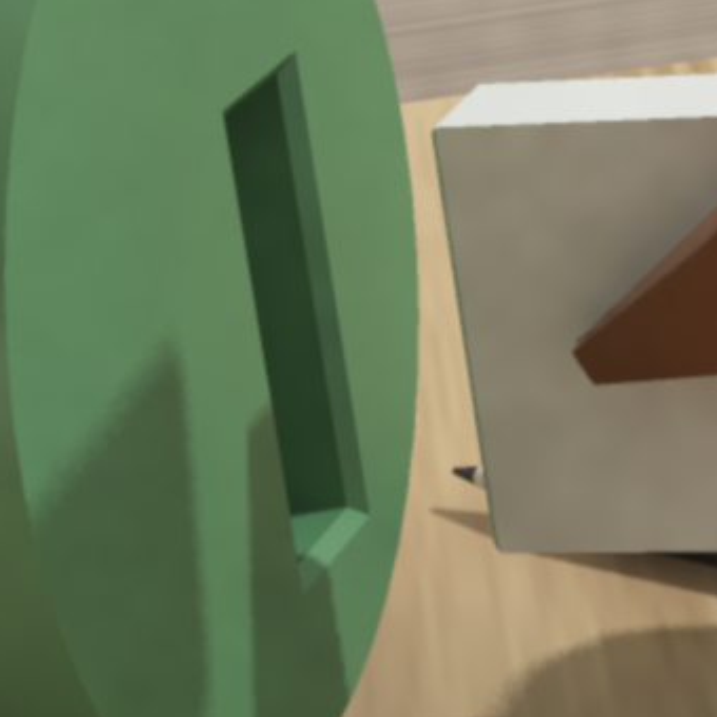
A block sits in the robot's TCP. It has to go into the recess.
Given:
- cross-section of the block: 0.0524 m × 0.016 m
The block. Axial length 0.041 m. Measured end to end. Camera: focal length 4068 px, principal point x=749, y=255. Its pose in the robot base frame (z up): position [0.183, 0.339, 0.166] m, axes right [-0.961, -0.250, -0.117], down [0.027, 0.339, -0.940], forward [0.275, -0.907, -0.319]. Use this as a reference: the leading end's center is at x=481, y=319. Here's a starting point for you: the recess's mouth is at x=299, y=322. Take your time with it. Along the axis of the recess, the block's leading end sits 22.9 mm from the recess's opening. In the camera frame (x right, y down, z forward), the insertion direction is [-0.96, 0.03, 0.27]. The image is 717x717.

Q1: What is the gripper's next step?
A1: It's lined up and straight, so guide it straight in.
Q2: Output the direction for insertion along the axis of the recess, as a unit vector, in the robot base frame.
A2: [1.00, 0.00, 0.00]
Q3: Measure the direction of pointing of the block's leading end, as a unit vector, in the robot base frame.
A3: [1.00, 0.00, 0.00]
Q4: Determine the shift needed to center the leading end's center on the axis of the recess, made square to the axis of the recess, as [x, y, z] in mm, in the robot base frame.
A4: [0.0, -0.1, 0.2]
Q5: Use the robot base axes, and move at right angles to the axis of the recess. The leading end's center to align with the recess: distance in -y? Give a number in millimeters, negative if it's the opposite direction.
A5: 0.1
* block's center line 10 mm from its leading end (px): x=563, y=317
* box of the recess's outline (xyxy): [231, 71, 362, 572]
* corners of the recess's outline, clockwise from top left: x=231, y=122, x=292, y=71, x=362, y=507, x=306, y=572
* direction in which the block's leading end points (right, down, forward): [-0.96, 0.03, 0.28]
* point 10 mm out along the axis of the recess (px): x=378, y=320
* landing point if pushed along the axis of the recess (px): x=299, y=323
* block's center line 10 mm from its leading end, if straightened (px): x=563, y=317
